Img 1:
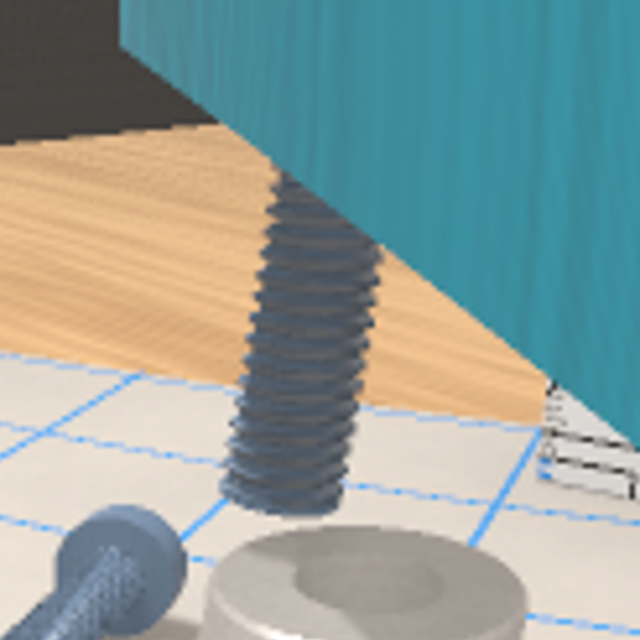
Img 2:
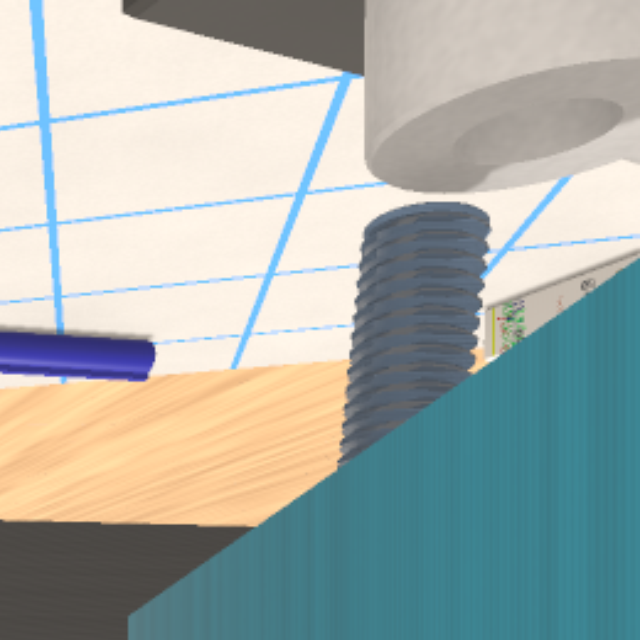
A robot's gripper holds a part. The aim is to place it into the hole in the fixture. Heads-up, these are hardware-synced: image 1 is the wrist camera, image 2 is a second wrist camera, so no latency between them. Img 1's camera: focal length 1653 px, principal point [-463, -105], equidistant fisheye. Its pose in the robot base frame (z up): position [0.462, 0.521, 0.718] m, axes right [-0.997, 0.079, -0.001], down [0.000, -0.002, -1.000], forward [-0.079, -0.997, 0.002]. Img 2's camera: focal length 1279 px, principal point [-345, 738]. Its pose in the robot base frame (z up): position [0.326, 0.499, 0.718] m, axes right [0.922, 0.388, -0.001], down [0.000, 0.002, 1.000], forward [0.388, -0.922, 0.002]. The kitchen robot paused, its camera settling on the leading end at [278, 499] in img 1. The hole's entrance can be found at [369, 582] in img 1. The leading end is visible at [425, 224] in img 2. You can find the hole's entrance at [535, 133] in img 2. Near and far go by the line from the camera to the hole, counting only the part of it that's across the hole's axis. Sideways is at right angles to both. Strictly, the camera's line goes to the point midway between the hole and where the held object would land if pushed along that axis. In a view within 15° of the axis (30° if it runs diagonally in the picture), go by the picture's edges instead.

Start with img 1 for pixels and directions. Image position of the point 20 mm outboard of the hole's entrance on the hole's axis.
[405, 239]
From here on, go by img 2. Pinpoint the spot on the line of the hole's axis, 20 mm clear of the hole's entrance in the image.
[534, 448]
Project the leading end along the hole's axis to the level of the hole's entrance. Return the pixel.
[425, 190]
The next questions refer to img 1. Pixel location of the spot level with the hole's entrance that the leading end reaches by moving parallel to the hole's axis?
[274, 536]
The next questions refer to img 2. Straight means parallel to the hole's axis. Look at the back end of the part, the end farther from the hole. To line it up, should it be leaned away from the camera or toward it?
Away
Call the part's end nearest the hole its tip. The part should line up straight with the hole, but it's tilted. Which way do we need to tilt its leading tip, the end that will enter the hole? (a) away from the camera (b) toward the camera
b
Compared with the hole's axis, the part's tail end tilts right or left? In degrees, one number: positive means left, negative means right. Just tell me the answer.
5
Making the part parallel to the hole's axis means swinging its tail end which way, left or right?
right
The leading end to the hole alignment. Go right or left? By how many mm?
6 mm right
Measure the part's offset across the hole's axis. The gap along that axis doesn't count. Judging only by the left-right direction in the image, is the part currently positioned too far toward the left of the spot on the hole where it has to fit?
Yes
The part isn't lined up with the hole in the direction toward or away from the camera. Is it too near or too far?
Too far
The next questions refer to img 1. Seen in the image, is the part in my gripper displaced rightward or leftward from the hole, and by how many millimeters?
Leftward, 6 mm
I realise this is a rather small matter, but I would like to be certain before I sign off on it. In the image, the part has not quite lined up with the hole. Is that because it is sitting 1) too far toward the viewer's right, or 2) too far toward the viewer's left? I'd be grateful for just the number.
2
